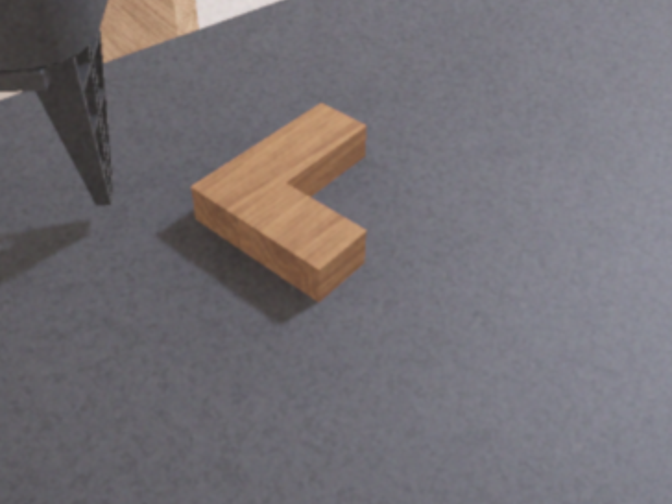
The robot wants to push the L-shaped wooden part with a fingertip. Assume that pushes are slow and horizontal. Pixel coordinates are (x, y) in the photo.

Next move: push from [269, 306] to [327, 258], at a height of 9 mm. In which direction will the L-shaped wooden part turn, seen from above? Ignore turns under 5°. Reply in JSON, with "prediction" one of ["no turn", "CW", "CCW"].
{"prediction": "CCW"}
